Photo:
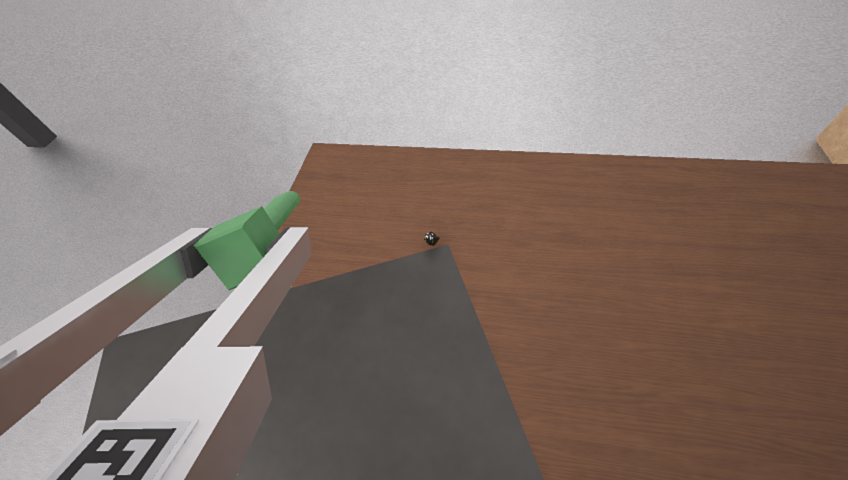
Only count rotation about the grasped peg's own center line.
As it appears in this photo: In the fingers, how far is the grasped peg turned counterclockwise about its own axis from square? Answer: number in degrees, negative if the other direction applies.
23
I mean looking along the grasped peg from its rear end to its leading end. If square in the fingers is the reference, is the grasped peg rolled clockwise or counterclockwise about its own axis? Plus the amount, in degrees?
counterclockwise, 23°
